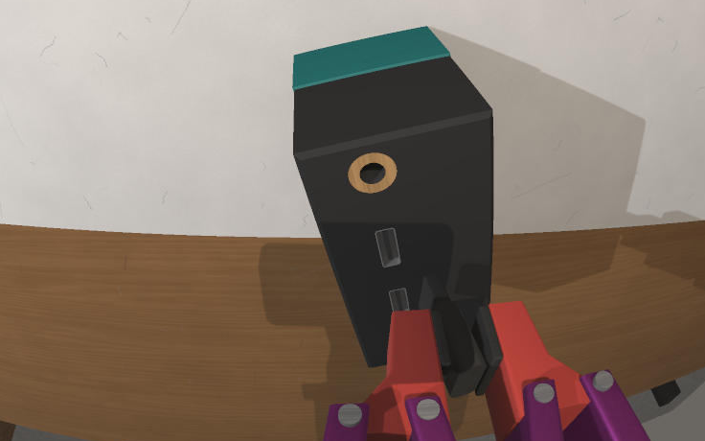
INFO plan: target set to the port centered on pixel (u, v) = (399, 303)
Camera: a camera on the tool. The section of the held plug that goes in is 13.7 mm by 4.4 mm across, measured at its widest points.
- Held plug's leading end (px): [428, 290]
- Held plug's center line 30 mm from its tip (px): [467, 381]
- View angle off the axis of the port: 53.9°
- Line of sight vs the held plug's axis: 55.8°
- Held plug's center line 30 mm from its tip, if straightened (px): [454, 383]
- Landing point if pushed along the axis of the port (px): [422, 271]
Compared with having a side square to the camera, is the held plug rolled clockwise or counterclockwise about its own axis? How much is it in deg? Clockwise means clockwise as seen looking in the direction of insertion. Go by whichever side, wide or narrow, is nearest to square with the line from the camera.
Clockwise, 21.2°
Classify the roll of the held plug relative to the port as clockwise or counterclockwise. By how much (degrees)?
Clockwise, 11.2°
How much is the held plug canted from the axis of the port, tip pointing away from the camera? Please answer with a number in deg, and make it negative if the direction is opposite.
-2.1
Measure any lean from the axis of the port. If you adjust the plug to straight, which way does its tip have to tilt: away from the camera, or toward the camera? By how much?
Away from the camera, 2.1 degrees
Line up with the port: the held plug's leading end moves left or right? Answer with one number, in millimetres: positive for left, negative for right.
9
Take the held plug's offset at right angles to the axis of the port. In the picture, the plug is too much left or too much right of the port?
Too much right
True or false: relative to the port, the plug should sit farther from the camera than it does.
True
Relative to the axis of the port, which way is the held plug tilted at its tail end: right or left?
Right
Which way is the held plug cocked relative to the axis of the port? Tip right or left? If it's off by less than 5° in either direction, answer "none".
Left
